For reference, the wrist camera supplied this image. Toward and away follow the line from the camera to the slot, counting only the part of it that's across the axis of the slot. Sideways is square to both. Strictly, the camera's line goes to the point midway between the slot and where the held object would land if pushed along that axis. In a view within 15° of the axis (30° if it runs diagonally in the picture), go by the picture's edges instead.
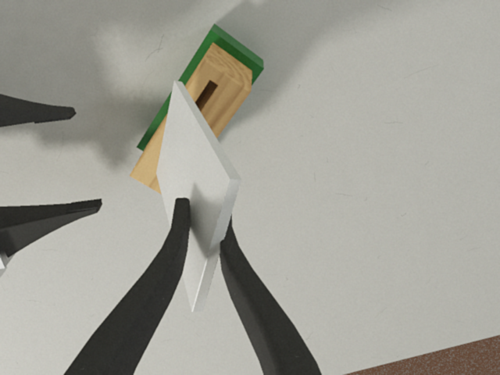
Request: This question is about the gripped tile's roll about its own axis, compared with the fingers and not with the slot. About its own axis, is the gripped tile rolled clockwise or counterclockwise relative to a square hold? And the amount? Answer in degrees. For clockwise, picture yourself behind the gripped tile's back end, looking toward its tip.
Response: 16° clockwise

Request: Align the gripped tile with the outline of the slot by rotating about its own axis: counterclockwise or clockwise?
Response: clockwise
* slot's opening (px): (187, 121)
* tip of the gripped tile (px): (168, 129)
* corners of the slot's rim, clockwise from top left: (209, 80), (218, 85), (167, 159), (160, 154)
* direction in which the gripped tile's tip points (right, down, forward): [-0.31, -0.49, 0.82]
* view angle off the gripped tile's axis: 23°
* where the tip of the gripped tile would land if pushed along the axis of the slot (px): (173, 120)
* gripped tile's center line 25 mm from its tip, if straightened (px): (157, 150)
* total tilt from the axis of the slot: 19°
